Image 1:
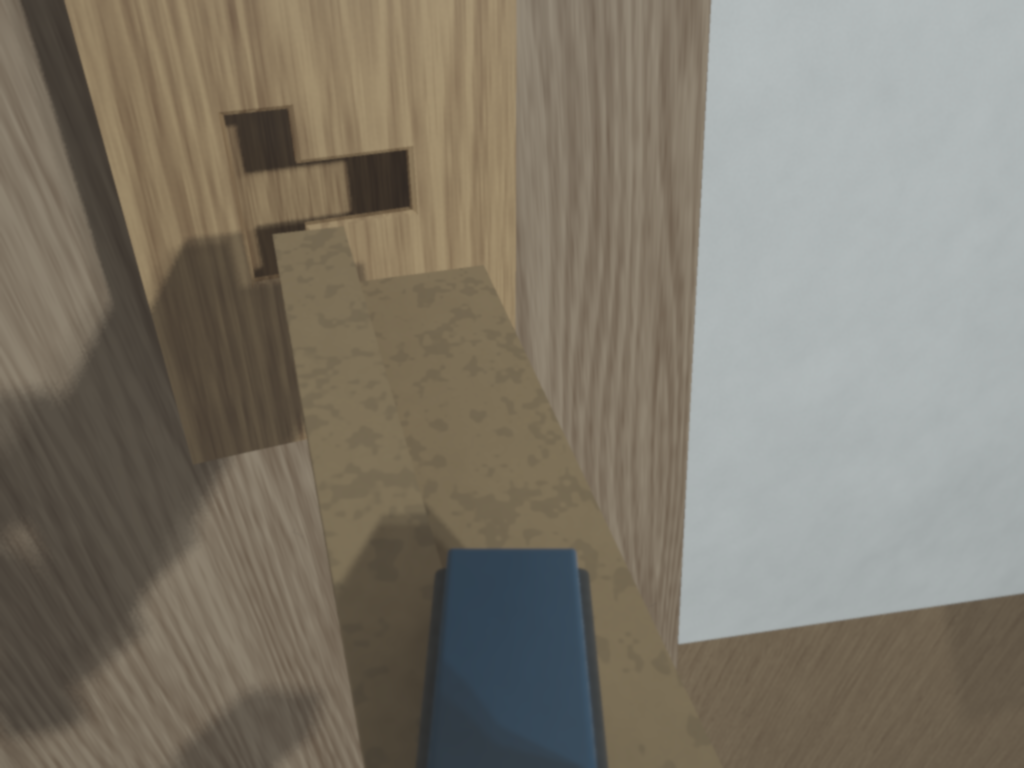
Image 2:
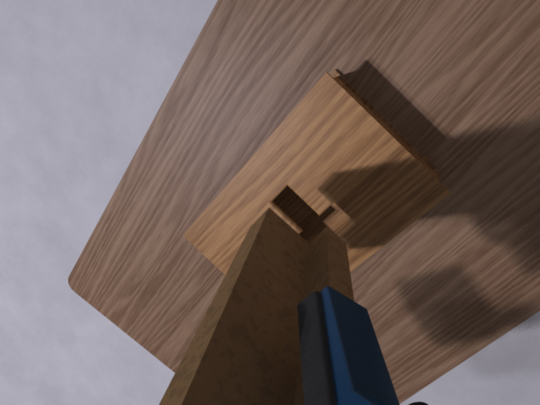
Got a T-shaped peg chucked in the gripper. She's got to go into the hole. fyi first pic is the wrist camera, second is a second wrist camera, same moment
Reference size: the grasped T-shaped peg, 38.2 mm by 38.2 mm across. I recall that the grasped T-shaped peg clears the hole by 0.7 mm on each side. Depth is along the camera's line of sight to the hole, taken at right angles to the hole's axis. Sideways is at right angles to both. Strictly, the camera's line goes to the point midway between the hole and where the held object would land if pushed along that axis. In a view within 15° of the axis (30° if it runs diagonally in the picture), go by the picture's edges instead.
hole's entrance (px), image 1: (328, 193)
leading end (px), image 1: (387, 306)
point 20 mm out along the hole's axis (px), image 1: (346, 226)
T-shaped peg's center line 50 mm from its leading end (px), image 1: (449, 502)
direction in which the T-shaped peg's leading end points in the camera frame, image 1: [-0.29, -0.66, 0.69]
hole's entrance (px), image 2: (303, 217)
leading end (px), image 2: (289, 243)
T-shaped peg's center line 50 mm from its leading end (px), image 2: (277, 297)
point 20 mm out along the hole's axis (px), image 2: (295, 230)
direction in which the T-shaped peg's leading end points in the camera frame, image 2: [0.13, -0.29, 0.95]
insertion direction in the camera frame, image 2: [0.28, -0.34, 0.90]
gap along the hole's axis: 46.7 mm
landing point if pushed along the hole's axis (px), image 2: (307, 208)
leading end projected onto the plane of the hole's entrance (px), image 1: (339, 216)
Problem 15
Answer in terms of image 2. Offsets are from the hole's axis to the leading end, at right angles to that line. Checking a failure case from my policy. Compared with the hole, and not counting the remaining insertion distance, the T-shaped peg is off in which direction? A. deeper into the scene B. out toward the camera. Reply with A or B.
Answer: B
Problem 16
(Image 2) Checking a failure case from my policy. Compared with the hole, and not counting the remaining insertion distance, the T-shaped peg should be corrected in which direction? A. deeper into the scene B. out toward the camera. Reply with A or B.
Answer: A
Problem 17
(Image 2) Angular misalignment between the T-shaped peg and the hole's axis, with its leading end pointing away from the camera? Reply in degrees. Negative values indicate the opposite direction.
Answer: 7
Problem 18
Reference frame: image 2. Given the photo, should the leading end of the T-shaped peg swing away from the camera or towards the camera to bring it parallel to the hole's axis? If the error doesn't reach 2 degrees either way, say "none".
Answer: towards
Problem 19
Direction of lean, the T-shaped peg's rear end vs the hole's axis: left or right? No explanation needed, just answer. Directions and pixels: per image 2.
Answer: right
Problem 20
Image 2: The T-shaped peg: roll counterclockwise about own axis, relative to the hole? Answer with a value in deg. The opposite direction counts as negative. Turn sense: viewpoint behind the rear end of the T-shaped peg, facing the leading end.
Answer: 0
